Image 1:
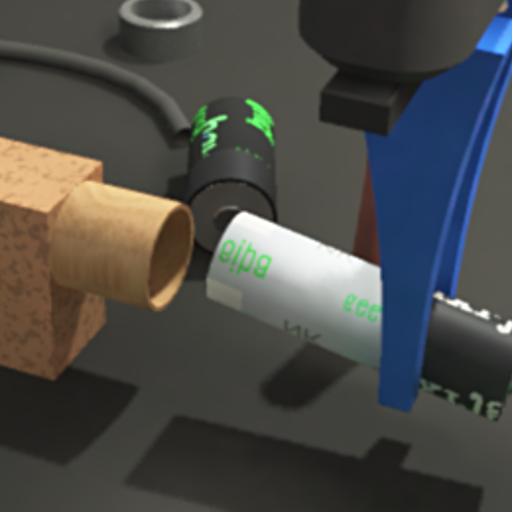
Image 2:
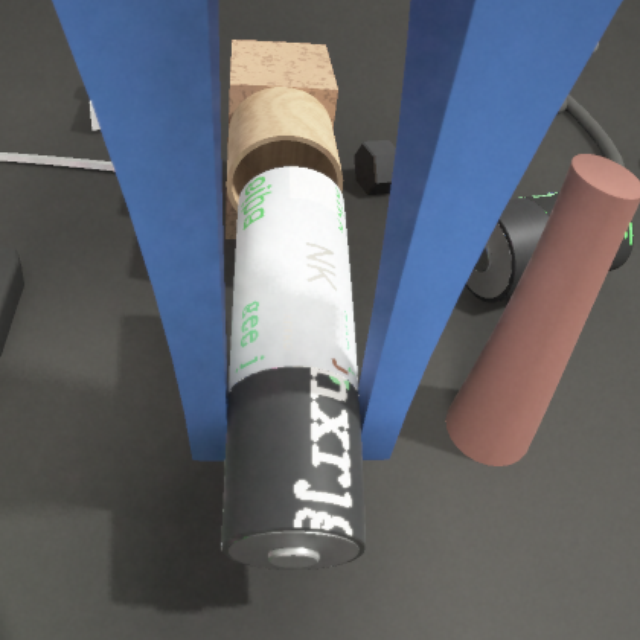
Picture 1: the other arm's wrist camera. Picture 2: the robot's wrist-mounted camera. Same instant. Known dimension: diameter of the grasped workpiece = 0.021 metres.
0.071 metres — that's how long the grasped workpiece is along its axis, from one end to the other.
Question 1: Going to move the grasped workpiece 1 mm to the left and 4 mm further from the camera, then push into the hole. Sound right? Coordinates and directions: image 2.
Not yet. Swing the grasped workpiece's rear end 3° to the right and 9° nearer to the camera, pivoting on its tip. Then make that move, and push it straight in.
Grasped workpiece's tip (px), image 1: (226, 254)
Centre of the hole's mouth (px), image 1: (170, 257)
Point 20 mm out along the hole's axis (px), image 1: (249, 277)
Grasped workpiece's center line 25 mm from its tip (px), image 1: (325, 296)
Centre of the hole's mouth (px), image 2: (285, 185)
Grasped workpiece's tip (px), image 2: (291, 205)
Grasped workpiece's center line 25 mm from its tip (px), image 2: (292, 303)
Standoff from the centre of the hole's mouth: 14 mm
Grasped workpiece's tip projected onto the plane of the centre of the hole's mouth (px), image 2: (287, 168)
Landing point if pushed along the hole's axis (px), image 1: (171, 240)
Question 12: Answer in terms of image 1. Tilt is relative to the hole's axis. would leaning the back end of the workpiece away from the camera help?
no
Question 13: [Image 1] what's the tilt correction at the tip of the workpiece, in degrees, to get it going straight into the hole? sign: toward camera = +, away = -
-4°
